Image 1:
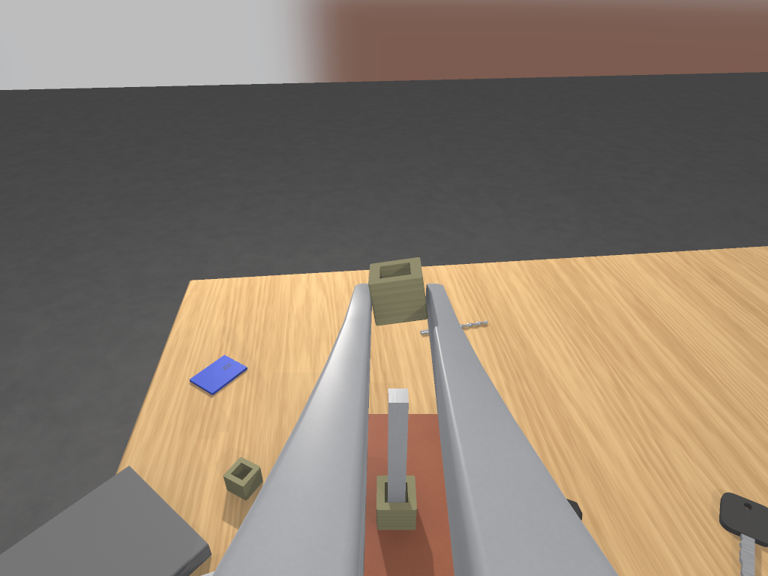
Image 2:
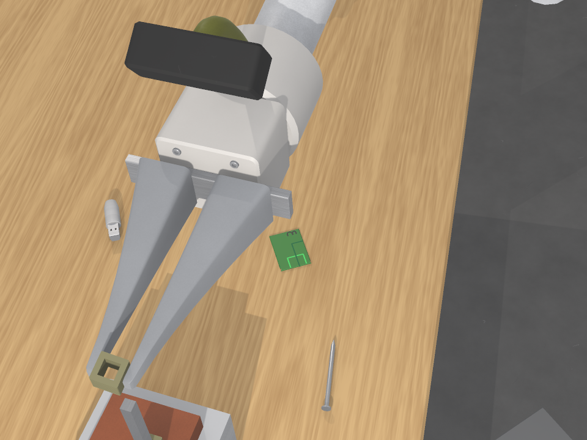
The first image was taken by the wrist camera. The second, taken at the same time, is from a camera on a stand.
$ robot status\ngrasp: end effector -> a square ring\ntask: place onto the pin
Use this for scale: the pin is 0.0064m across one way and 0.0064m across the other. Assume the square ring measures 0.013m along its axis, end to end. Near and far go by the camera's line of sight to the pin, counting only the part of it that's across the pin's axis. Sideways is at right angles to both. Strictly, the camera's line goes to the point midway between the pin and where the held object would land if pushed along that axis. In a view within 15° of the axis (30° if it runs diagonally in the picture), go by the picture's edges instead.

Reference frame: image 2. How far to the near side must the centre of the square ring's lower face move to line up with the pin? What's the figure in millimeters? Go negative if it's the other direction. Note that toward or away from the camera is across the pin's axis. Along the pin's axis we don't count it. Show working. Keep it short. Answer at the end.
Image 2: leading end at (112, 377), pin at (127, 404)
Image 1: leading end at (401, 310), pin at (398, 395)
Let g be the gap along the axis, d the offset away from image 2's camera, and s the offset to the right in image 2
s ≈ -1.4 mm
In image 2 it looks 15.1 mm out along the axis: 0.49 g + 0.87 d = 15.1
In image 1 it looks 23.6 mm out along the axis: 0.71 g - 0.47 d - 0.53 s = 23.6
Solving: g = 31.8 mm, d = -0.6 mm
=> -0.6
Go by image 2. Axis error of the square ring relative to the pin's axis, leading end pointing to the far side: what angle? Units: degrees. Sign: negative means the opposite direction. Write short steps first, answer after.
If it were straight, the square ring would be seen about 32° from end-on
It's seen about 19° from end-on
Its rear end leans 32 - 19 = 13° to the near side, so its leading end points to the far side
=> 13
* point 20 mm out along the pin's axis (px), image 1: (399, 346)
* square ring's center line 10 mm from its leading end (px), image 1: (396, 279)
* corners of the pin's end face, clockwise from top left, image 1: (388, 388), (408, 388), (408, 402), (388, 402)
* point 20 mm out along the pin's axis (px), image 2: (119, 386)
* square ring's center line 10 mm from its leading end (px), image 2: (109, 371)
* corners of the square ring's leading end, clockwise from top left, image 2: (105, 359), (132, 368), (120, 396), (92, 386)
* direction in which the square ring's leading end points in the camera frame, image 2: [-0.05, 0.46, 0.89]
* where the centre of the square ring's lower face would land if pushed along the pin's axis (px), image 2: (125, 407)
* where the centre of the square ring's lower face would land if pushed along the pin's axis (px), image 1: (399, 392)
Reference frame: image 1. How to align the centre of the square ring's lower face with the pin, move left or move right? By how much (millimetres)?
left, 0.4 mm
